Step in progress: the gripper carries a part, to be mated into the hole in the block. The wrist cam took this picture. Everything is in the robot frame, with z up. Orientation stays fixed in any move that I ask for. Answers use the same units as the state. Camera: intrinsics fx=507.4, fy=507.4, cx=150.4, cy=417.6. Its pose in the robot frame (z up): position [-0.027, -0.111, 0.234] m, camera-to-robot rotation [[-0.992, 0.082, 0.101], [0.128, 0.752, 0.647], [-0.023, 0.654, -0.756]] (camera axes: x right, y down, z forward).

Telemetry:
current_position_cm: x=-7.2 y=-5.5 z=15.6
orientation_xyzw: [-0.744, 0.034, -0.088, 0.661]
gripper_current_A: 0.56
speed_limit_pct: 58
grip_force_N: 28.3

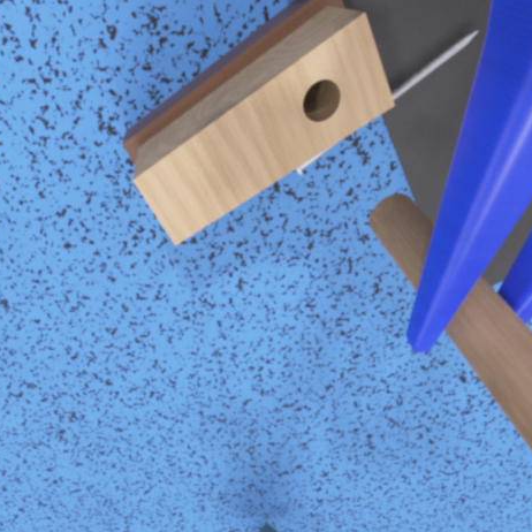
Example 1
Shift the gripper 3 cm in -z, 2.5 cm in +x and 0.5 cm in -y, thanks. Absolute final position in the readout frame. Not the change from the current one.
x=-4.7 y=-6.0 z=12.6

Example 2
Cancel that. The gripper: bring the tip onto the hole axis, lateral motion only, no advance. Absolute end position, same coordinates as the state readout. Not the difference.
x=-6.9 y=-6.7 z=15.6
